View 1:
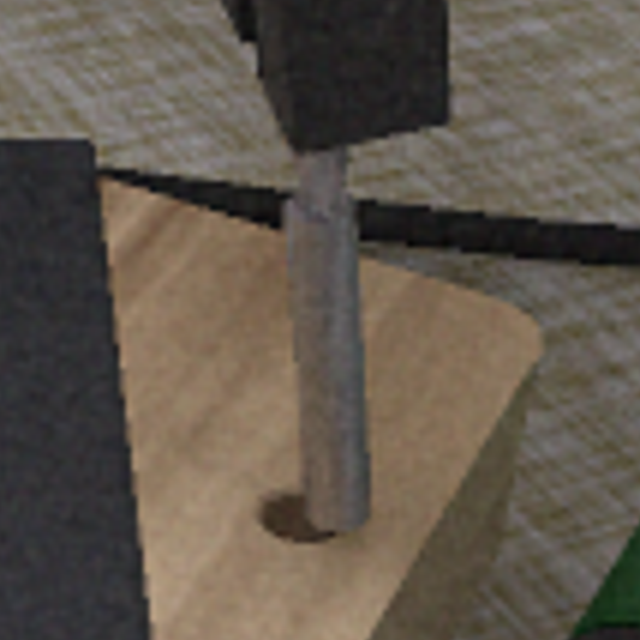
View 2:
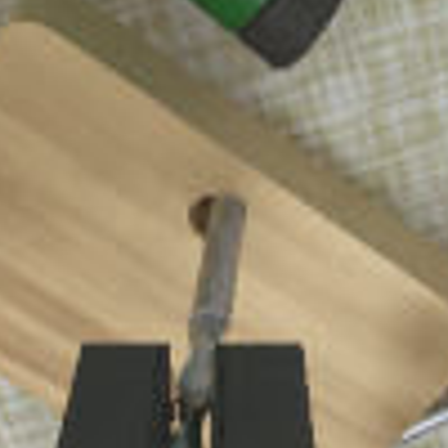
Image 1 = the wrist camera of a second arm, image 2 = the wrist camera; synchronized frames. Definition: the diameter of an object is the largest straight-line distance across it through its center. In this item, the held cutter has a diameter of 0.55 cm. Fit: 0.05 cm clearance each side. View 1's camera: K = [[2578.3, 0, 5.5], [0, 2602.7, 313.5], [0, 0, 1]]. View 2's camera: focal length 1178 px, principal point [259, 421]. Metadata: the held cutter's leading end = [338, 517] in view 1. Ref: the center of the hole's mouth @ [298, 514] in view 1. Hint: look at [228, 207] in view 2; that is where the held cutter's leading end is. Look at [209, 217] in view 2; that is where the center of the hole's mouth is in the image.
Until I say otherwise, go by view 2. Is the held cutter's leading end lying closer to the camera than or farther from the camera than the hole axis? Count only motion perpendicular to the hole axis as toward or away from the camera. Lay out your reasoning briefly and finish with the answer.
View 2: leading end at [228, 207], hole at [209, 217]
View 1: leading end at [338, 517], hole at [298, 514]
Let g be the gap along the axis, d the offset away from view 2's camera, and s the offset to the right in view 2
s ≈ 2.9 mm
In view 2 it looks -1.7 mm out along the axis: 0.39 g + 0.92 d - 0.02 s = -1.7
In view 1 it looks 0.3 mm out along the axis: 0.79 g - 0.15 d - 0.59 s = 0.3
Solving: g = 2.0 mm, d = -2.7 mm
Final answer: Closer
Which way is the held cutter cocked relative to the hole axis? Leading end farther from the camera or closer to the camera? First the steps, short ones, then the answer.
If it were straight, the held cutter would be seen about 22° from end-on
It's seen about 32° from end-on
Its tail end leans 32 - 22 = 10° farther from the camera, so its leading end points closer to the camera
Final answer: Closer
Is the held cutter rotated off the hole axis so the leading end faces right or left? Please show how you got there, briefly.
Leading end at [228, 207]
50 mm back along its center line: [192, 426]
If it were straight, that would be at [219, 372]
The difference has a component of 22.5 px left
At about 8.43 px/mm, that's 22.5 / 8.43 = 2.7 mm
Its tail end leans asin(2.7 / 50) = 3° that way, so its leading end points right
Final answer: Right
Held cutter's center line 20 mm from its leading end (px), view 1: [326, 310]
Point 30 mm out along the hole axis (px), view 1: [344, 206]
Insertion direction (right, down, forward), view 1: [-0.05, 0.83, 0.56]
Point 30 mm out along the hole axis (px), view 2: [201, 305]
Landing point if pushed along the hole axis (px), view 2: [229, 202]
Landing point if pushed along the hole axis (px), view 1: [335, 536]
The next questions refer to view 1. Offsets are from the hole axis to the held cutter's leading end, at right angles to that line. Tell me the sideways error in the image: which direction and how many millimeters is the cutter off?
Right, 3.3 mm
